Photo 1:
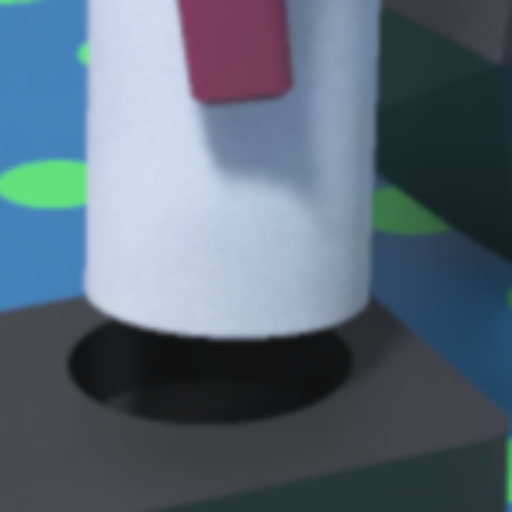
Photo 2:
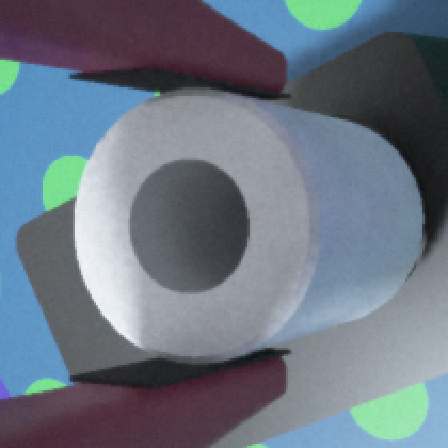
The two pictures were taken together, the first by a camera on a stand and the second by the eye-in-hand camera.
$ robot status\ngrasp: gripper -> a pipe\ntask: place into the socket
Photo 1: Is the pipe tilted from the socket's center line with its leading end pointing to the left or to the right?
Left
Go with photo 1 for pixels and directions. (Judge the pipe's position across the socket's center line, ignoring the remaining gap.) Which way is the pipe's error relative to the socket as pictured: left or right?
Right
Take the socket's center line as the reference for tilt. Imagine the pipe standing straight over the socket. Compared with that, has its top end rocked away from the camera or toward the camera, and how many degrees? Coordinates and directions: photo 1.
Away from the camera, 7 degrees.
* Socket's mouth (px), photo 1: [210, 361]
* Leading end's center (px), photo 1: [227, 291]
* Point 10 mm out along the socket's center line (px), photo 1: [209, 288]
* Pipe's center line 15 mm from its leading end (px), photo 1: [230, 174]
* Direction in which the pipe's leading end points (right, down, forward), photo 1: [-0.04, 0.93, 0.37]
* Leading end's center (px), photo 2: [324, 221]
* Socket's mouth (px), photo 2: [333, 214]
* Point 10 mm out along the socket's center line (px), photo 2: [311, 221]
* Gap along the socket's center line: 9.6 mm
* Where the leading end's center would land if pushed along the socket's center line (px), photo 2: [344, 214]
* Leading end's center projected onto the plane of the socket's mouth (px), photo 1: [228, 361]
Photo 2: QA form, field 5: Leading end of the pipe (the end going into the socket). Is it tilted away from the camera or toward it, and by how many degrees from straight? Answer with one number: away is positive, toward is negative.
4°
